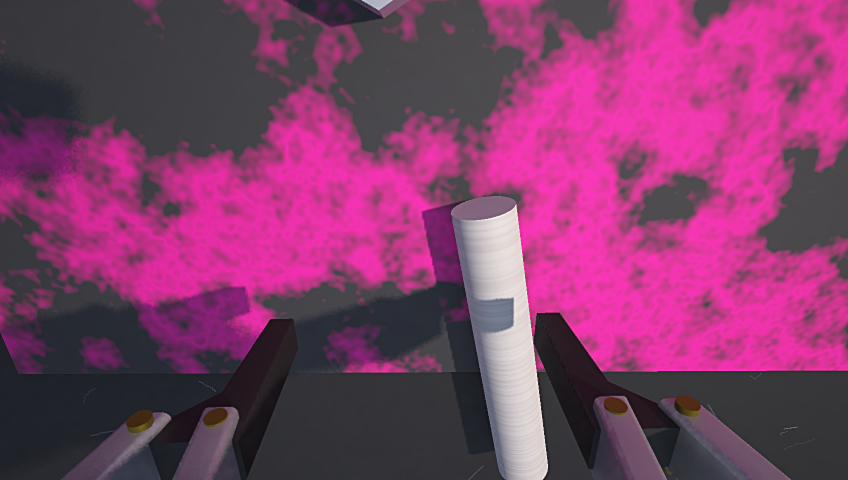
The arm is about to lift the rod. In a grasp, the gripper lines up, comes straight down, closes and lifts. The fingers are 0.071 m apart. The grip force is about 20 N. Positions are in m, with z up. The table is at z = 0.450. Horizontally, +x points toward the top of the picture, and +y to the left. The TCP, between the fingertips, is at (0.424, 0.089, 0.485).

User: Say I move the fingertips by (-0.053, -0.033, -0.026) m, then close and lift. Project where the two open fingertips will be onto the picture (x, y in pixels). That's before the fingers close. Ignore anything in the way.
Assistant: (410, 403) and (585, 398)

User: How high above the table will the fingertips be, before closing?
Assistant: 0.009 m

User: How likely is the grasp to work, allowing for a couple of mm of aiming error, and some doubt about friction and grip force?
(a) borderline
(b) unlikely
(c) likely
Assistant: c
